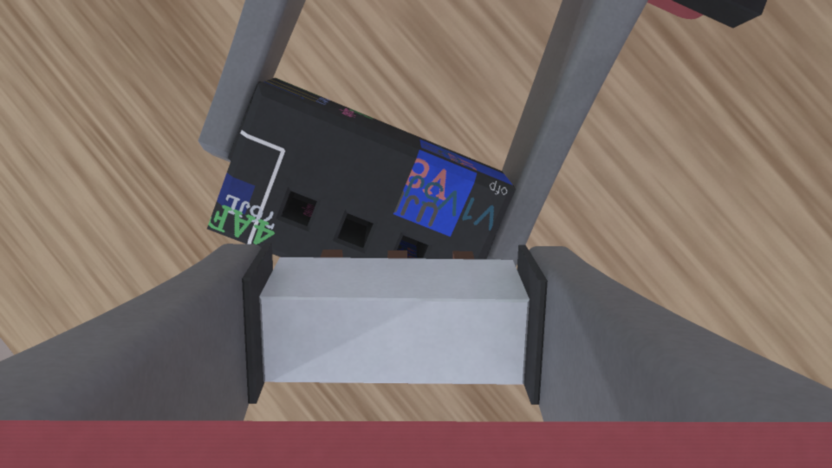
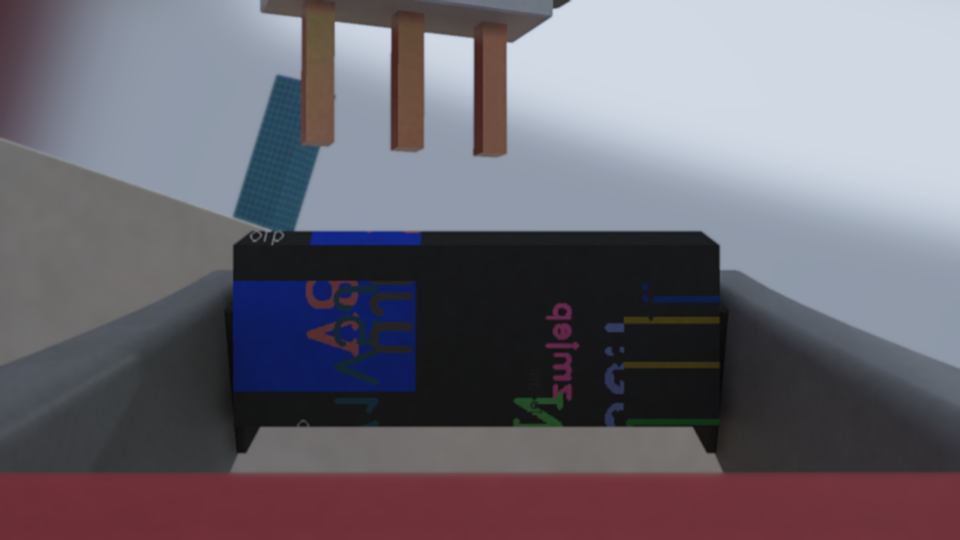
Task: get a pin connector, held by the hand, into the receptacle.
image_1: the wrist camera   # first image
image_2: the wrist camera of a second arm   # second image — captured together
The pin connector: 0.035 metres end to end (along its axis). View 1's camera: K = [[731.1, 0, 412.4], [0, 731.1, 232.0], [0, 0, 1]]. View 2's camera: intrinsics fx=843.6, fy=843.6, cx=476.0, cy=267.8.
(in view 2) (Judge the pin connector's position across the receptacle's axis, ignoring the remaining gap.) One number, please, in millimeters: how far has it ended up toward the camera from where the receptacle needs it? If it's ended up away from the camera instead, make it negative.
+0.7 mm

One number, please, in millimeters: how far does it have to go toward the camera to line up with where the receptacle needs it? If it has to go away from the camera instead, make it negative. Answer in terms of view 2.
-0.7 mm

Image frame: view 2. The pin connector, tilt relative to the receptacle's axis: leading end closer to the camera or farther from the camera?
closer

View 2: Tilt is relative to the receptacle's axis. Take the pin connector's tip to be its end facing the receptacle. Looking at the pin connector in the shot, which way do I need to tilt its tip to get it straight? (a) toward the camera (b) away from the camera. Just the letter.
b

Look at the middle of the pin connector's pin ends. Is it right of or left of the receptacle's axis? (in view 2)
left

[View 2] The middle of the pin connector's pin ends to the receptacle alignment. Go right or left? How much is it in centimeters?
0.87 cm right

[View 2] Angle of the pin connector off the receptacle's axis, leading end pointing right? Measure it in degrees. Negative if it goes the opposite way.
0

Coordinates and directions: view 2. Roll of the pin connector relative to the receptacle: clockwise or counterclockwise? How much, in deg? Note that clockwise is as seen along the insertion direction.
22° counterclockwise

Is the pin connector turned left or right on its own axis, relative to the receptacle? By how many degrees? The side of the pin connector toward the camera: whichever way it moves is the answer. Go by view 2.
22° right

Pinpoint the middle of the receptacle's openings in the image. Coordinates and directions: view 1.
[355, 231]

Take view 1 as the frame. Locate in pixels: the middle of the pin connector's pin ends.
[397, 259]

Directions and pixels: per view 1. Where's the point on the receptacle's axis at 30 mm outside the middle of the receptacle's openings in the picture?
[344, 280]

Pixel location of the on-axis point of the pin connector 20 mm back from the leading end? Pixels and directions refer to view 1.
[396, 300]

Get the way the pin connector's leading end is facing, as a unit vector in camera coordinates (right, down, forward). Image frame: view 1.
[-0.01, -0.29, 0.96]

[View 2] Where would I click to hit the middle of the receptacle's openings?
[472, 235]

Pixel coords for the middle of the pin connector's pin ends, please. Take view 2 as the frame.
[407, 149]

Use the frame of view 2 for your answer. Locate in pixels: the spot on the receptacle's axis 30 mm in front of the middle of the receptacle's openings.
[472, 13]

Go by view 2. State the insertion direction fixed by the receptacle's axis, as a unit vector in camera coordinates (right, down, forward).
[0.00, 1.00, 0.01]

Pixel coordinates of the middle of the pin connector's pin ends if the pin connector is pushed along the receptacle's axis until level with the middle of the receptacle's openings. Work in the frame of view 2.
[407, 235]

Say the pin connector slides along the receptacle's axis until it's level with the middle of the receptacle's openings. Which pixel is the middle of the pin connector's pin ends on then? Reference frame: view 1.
[397, 242]

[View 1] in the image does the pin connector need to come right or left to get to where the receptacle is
left
